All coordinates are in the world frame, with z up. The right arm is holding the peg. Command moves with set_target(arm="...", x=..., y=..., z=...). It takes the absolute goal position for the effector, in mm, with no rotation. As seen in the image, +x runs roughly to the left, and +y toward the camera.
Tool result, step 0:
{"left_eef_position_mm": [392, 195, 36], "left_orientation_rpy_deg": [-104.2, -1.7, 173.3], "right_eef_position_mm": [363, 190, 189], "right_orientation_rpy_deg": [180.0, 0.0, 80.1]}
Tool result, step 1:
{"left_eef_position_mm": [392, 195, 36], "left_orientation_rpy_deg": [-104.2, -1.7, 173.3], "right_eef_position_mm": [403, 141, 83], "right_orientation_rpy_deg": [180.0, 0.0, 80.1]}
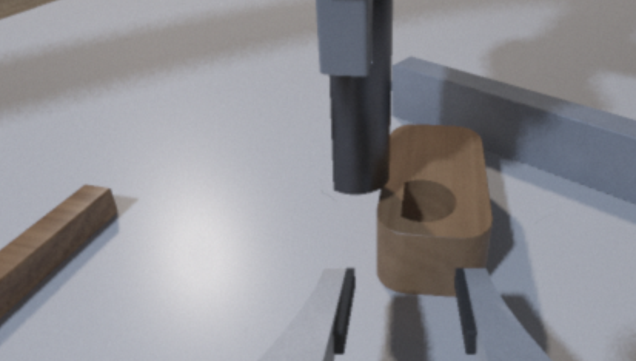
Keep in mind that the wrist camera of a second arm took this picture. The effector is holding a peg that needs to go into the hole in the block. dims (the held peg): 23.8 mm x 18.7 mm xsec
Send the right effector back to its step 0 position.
set_target(arm="right", x=363, y=190, z=189)
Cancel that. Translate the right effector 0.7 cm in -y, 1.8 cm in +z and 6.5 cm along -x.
set_target(arm="right", x=338, y=134, z=101)
